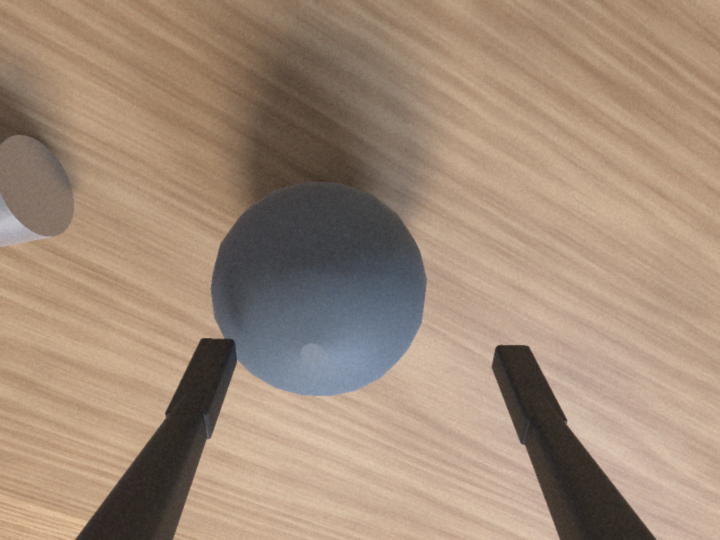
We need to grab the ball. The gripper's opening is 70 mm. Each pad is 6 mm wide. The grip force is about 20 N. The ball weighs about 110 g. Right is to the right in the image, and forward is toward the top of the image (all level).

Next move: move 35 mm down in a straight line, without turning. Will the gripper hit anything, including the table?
Yes.
